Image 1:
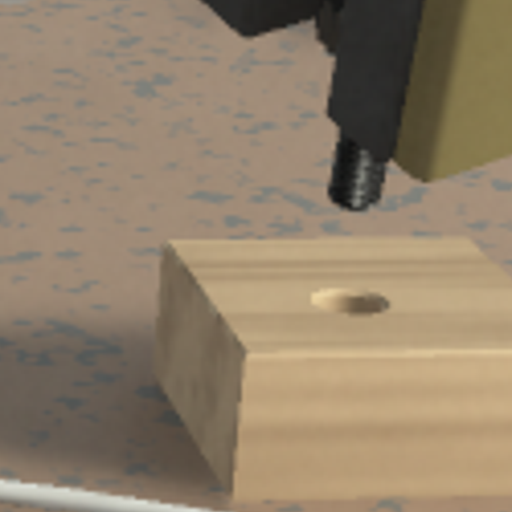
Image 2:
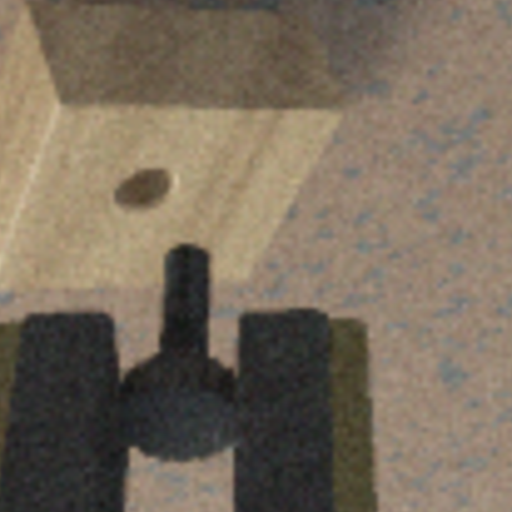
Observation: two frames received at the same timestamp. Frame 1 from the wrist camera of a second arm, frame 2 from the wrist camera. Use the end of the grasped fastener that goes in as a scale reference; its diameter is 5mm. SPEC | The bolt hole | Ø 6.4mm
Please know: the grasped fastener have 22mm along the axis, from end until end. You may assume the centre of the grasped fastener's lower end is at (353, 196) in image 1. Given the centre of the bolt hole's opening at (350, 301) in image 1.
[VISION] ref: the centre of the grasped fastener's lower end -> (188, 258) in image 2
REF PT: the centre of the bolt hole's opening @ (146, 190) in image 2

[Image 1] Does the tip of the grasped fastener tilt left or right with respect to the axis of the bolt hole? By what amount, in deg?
Left, 4°
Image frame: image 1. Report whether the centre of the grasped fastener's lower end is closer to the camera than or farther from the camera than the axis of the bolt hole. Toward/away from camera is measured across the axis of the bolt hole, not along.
Farther
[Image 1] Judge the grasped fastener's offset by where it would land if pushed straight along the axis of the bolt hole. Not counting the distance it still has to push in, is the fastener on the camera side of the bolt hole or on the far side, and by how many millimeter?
On the far side, 1.7 mm.
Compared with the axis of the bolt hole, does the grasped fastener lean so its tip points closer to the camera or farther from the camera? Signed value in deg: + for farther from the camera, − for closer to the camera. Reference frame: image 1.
+21
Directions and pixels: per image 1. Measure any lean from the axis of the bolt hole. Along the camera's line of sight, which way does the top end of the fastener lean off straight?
Toward the camera
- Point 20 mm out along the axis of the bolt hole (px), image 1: (372, 91)
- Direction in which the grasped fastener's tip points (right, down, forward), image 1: [-0.01, 0.72, 0.70]
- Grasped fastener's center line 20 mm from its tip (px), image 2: (180, 407)
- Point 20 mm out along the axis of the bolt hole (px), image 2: (201, 341)
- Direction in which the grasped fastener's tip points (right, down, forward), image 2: [-0.02, -0.73, 0.68]
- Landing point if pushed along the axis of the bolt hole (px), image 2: (163, 189)
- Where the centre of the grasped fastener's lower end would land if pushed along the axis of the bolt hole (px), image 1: (343, 294)
